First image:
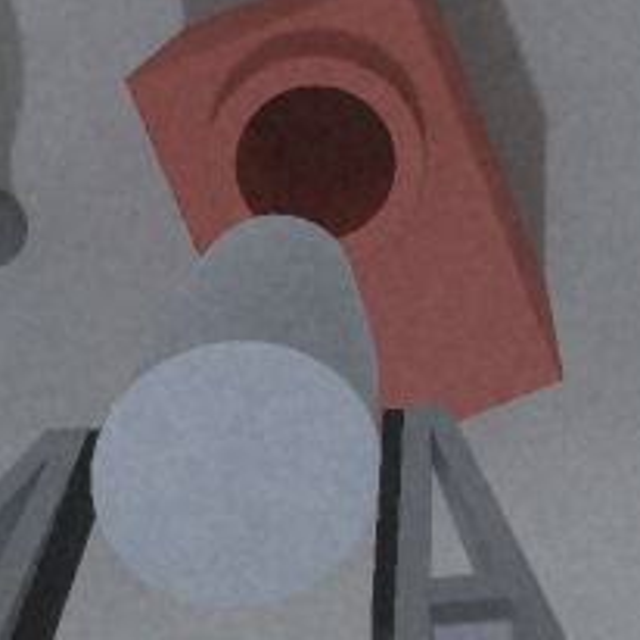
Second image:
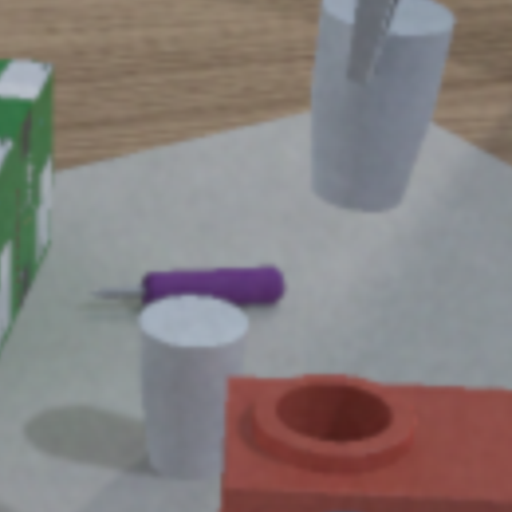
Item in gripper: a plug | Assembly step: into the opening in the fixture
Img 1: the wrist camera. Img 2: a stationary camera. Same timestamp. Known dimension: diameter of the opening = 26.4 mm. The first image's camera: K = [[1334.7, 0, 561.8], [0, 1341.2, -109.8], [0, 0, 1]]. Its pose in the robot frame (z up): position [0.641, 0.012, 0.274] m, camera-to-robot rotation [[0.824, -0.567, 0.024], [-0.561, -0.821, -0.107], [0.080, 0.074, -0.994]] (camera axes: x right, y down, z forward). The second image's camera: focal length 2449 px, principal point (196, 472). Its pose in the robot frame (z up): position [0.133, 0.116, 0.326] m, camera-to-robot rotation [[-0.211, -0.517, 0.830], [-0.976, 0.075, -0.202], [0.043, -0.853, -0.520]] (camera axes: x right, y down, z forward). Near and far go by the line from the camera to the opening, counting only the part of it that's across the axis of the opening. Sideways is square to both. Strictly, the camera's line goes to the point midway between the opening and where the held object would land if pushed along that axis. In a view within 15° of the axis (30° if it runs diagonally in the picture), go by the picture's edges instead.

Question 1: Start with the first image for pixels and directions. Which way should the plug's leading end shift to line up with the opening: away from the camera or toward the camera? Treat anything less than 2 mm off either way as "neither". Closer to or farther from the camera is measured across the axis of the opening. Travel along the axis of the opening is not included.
neither

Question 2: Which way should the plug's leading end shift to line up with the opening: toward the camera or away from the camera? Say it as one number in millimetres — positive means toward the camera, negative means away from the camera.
+0.5

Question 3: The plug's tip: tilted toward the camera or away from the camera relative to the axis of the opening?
toward

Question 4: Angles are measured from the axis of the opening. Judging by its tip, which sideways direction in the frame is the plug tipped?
Left

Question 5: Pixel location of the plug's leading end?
(275, 289)

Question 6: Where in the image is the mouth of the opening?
(315, 164)

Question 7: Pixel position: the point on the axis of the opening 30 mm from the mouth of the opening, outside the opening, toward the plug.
(294, 222)

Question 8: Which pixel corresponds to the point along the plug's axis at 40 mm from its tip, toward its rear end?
(239, 472)

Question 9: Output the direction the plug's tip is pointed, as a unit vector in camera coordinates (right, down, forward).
[-0.13, -0.14, 0.98]

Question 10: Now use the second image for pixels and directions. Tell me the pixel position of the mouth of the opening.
(334, 412)

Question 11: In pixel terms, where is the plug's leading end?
(356, 192)

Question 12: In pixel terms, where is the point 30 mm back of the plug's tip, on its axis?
(379, 59)

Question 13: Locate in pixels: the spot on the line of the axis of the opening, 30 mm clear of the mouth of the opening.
(344, 292)

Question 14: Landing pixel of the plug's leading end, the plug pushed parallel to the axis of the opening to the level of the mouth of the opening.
(338, 412)

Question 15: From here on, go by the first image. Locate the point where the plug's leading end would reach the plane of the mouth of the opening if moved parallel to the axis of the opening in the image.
(318, 168)
